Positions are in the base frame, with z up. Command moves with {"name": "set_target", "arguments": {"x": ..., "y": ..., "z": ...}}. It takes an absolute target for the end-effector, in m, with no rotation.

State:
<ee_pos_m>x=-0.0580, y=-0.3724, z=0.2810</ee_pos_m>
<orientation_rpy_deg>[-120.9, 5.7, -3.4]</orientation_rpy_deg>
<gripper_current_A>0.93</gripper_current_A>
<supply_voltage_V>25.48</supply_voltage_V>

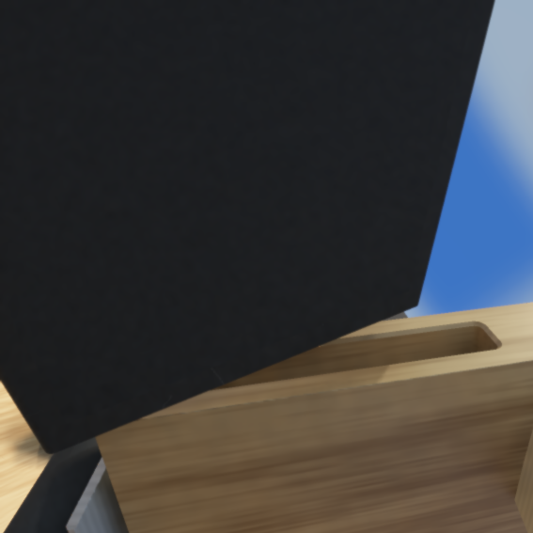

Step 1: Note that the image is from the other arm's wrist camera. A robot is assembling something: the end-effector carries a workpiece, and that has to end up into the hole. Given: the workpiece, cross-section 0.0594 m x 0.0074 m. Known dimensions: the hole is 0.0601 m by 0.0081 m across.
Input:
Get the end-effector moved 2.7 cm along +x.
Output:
{"name": "set_target", "arguments": {"x": -0.0310, "y": -0.3724, "z": 0.2810}}
